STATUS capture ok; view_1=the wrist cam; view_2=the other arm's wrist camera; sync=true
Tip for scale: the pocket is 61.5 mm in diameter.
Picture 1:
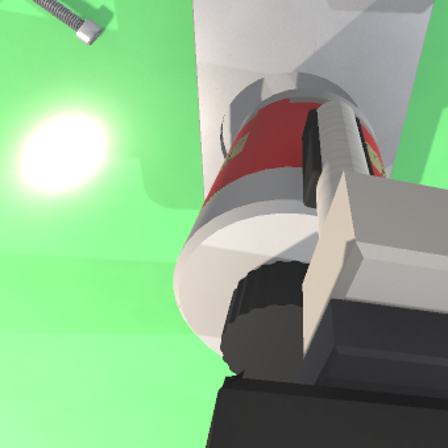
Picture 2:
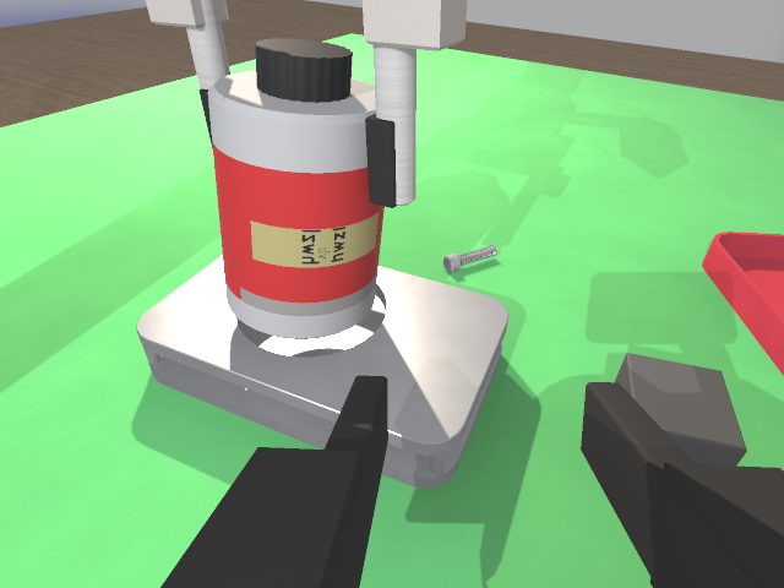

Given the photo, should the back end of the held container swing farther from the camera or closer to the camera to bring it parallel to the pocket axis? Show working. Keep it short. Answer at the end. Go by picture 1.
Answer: If it were straight, the held container would be seen about 30° from end-on
It's seen about 27° from end-on
Its back end leans 30 - 27 = 3° closer to the camera, so its leading end points farther from the camera
Answer: Farther
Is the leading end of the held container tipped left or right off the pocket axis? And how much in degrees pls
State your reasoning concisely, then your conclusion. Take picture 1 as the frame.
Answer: Leading end at (306, 155)
50 mm back along its center line: (299, 230)
If it were straight, that would be at (311, 238)
The difference has a component of 11.7 px left
At about 3.35 px/mm, that's 11.7 / 3.35 = 3.5 mm
Its back end leans asin(3.5 / 50) = 4° that way, so its leading end points right
Answer: 4° right
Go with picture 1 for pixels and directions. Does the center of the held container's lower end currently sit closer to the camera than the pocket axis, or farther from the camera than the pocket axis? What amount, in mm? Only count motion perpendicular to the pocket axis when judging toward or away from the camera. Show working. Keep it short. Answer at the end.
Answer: Picture 1: leading end at (306, 155), pocket at (293, 143)
Picture 2: leading end at (302, 296), pocket at (312, 305)
Let g be the gap along the axis, d the offset away from picture 1's camera, and s the offset to the right in picture 1
s ≈ 5.1 mm
In picture 1 it looks 4.9 mm out along the axis: 0.48 g + 0.88 d - 0.03 s = 4.9
In picture 2 it looks 3.8 mm out along the axis: 0.79 g + 0.28 d - 0.55 s = 3.8
Solving: g = 7.8 mm, d = 1.5 mm
Answer: 1.5 mm farther
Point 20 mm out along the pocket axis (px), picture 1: (293, 168)
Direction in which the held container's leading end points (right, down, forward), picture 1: [0.05, -0.49, 0.87]
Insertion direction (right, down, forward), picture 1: [-0.03, -0.54, 0.84]
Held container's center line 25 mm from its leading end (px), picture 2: (303, 241)
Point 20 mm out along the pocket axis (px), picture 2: (309, 265)
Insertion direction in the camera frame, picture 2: [-0.03, 0.79, 0.61]
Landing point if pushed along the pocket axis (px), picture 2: (304, 311)
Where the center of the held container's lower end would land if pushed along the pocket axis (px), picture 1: (305, 145)
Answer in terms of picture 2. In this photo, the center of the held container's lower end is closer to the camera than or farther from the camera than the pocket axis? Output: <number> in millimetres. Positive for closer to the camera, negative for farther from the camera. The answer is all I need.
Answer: 3.8
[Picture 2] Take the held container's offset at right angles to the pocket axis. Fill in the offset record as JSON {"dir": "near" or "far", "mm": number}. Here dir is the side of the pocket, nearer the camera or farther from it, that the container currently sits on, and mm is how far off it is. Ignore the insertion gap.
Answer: {"dir": "near", "mm": 3.8}
